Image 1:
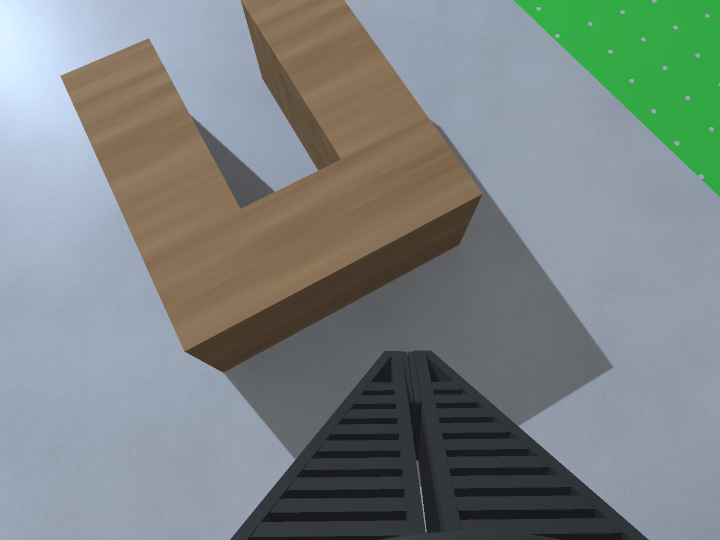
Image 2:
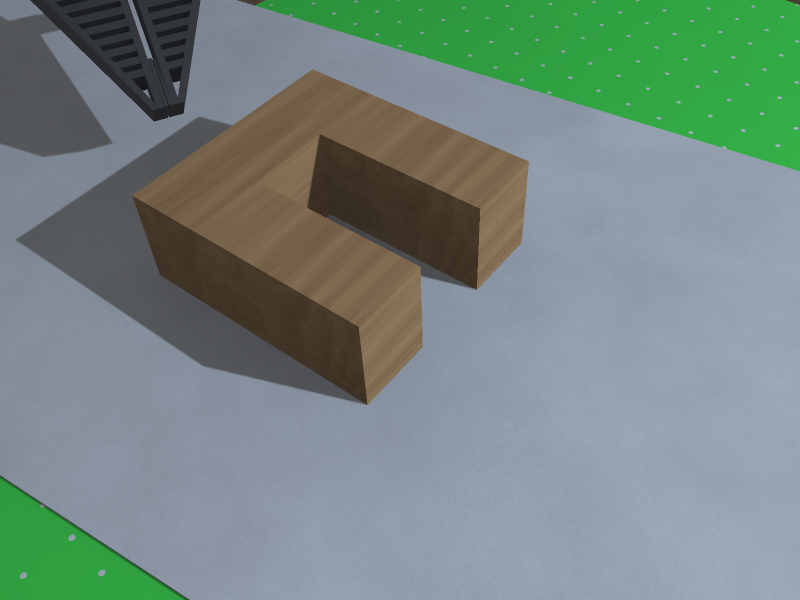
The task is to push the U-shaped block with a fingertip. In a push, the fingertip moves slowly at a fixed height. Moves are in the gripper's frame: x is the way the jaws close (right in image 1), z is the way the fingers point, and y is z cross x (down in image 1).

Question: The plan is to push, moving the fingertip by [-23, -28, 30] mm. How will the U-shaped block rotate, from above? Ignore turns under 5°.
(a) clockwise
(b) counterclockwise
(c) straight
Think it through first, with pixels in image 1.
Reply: The push goes from [406, 379] to [309, 220].
In image 1, it goes mostly up.
The center of mass is at [278, 176]. Projected to the push's height, it's at [272, 155].
The push's line passes through the center of mass.
Pushing up, through the center of mass, slides it with almost no turn.
Answer: c

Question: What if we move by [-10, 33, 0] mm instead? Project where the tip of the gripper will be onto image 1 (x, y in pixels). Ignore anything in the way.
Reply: [366, 477]

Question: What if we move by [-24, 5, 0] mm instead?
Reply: [303, 396]

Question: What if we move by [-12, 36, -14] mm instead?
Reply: [357, 534]
